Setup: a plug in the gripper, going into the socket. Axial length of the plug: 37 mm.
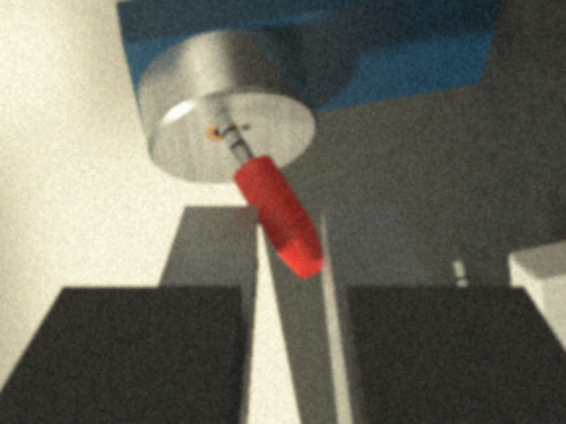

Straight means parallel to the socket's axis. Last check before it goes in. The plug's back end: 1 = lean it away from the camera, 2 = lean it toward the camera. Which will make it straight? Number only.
2

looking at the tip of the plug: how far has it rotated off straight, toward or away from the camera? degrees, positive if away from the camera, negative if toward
-2°

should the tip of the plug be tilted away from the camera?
yes

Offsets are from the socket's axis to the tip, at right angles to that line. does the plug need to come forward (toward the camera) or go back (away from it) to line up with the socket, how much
back, 6.5 mm

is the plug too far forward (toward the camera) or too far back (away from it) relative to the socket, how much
too far forward, 6.5 mm

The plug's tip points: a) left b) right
a

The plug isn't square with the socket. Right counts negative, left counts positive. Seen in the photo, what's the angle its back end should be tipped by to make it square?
17°

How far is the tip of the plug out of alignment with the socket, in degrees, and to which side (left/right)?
17 degrees, left
